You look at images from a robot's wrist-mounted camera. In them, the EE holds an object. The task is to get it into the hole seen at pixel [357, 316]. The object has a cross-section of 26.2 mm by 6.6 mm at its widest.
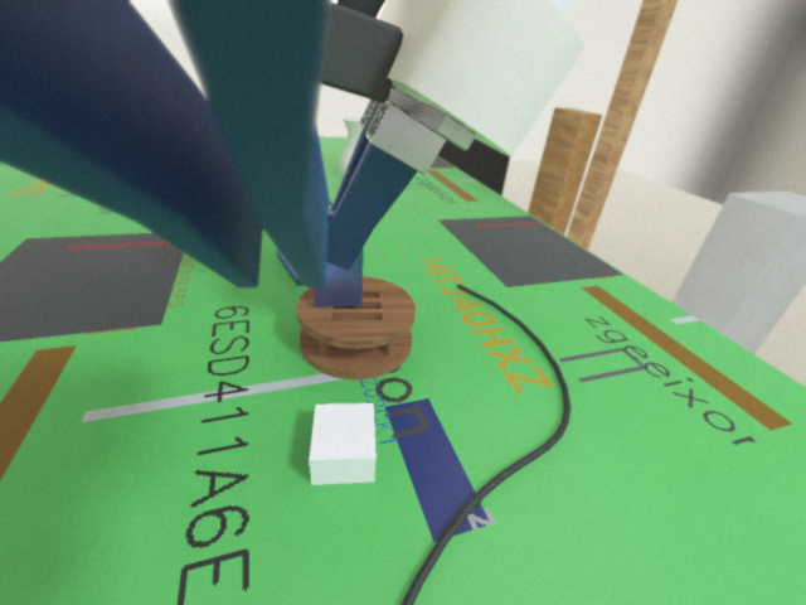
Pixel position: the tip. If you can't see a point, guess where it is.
[338, 303]
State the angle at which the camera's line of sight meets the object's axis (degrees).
56.8°
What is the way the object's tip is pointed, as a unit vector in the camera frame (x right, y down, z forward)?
[-0.08, 0.84, 0.54]
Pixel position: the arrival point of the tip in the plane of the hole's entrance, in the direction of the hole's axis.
[338, 304]
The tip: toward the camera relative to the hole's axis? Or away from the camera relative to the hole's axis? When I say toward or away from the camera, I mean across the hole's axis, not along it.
away
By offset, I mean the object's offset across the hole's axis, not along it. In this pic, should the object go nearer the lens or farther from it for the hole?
Nearer
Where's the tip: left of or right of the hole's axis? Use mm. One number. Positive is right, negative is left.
-10.6
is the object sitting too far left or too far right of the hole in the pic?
too far left
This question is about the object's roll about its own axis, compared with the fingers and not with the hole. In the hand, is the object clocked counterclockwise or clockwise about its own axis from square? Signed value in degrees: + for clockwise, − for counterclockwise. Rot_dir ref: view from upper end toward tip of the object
0.0
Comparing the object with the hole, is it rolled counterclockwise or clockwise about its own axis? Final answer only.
counterclockwise
